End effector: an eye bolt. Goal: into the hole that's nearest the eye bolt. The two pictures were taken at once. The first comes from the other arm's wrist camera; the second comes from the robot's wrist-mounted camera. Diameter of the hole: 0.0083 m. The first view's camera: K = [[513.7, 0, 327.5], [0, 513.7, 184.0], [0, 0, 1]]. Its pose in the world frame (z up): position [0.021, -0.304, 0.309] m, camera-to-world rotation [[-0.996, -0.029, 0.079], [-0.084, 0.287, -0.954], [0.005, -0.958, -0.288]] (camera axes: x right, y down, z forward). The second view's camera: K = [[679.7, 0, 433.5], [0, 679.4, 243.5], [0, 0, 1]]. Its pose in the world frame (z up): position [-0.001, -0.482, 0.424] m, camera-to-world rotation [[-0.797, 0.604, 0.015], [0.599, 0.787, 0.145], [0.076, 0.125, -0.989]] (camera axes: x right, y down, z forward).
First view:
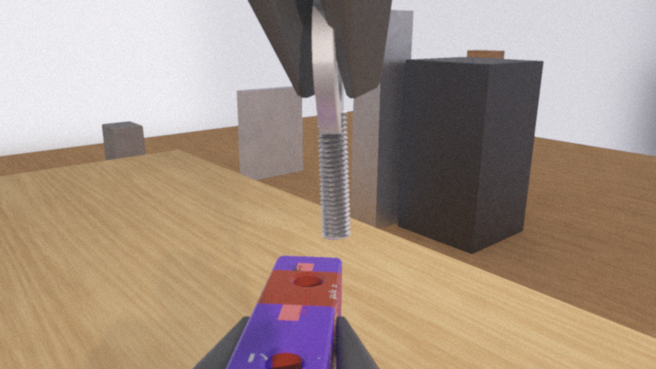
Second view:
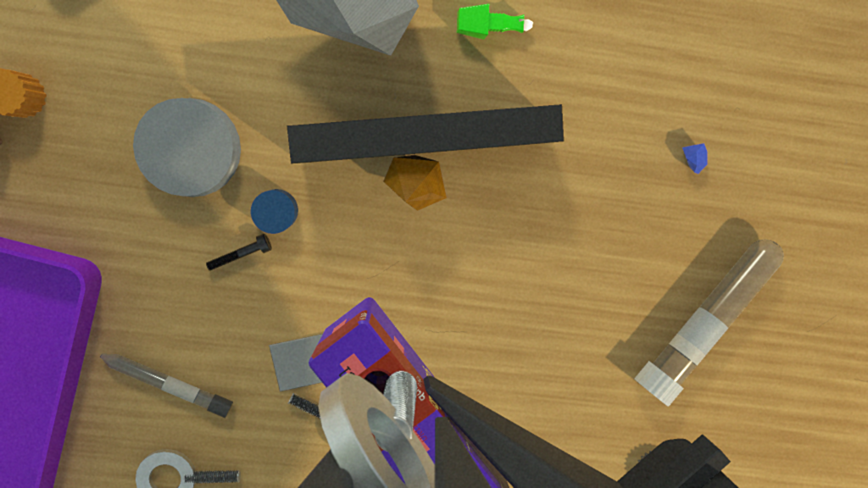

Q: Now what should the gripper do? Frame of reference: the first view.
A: Tilt the eye bolt's back end 2° right, pivoting on its tip. Move the eye bolt 7.8 mm left and 1.5 mm farther from the camera. Then push it straight in.
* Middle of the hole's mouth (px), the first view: [307, 279]
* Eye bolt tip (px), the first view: [336, 235]
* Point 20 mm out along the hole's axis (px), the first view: [307, 211]
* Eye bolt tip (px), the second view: [401, 385]
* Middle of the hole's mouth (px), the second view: [377, 386]
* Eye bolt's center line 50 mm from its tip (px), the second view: [387, 468]
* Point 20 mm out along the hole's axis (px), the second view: [374, 410]
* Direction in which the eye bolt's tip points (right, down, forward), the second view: [0.01, -0.10, 1.00]
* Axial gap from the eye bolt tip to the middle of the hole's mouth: 13.5 mm
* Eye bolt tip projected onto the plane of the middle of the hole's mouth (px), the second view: [401, 371]
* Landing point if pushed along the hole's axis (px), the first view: [335, 281]
